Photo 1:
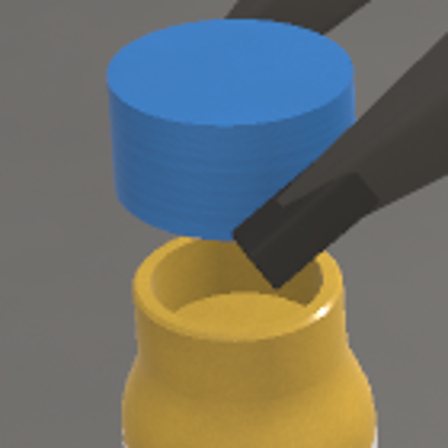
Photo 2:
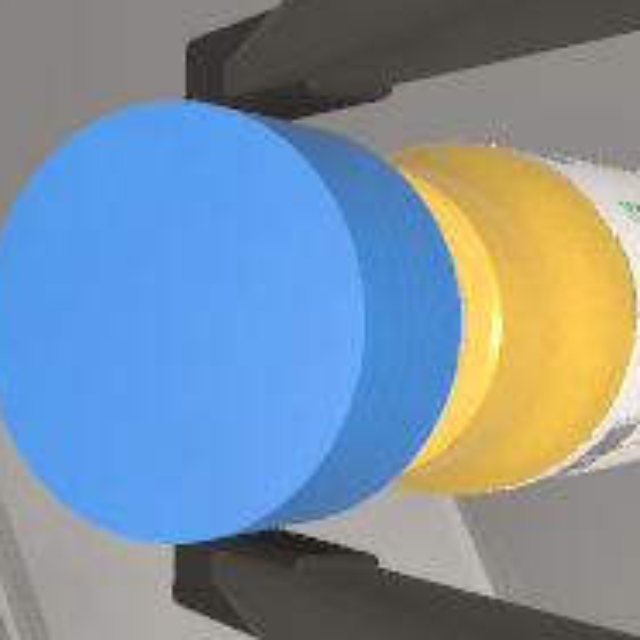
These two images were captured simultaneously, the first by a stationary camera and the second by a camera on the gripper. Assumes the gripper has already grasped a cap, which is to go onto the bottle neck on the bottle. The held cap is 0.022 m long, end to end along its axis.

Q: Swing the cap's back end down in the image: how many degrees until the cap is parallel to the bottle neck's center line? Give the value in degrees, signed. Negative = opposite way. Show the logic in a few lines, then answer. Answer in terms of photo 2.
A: Leading end at [265, 324]
20 mm back along its center line: [168, 322]
If it were straight, that would be at [163, 327]
The difference has a component of 4.7 px up in the image
At about 9.77 px/mm, that's 4.7 / 9.77 = 0.5 mm
Its back end leans asin(0.5 / 20) = 1° that way, so its leading end points down in the image
So: 1
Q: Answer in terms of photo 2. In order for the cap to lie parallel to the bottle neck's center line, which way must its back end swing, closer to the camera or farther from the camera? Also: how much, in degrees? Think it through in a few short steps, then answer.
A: If it were straight, the cap would be seen about 31° from end-on
It's seen about 29° from end-on
Its back end leans 31 - 29 = 2° closer to the camera, so its leading end points farther from the camera
So: Farther, 2°
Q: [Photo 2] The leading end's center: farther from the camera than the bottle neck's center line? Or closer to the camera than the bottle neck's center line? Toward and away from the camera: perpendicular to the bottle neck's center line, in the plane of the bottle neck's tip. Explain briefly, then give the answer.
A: Photo 2: leading end at [265, 324], bottle neck at [340, 322]
Photo 1: leading end at [235, 181], bottle neck at [236, 278]
Let g be the gap along the axis, d the offset away from photo 2's camera, and s the offset downward in photo 2
s ≈ 0.1 mm
In photo 2 it looks 8.1 mm out along the axis: 0.47 g + 0.88 d = 8.1
In photo 1 it looks 17.1 mm out along the axis: 0.86 g - 0.18 d - 0.49 s = 17.1
Solving: g = 19.7 mm, d = -1.3 mm
So: Closer
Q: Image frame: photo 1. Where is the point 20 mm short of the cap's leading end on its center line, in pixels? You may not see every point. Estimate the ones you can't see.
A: [229, 81]
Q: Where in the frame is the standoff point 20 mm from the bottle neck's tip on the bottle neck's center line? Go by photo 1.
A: [228, 182]
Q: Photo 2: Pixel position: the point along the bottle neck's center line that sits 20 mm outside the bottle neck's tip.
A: [253, 324]
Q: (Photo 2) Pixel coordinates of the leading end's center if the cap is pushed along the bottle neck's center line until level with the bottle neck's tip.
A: [351, 322]
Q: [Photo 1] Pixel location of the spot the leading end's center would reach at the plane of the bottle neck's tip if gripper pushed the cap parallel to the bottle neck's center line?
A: [243, 277]
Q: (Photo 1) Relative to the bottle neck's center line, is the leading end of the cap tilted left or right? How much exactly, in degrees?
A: Left, 1°
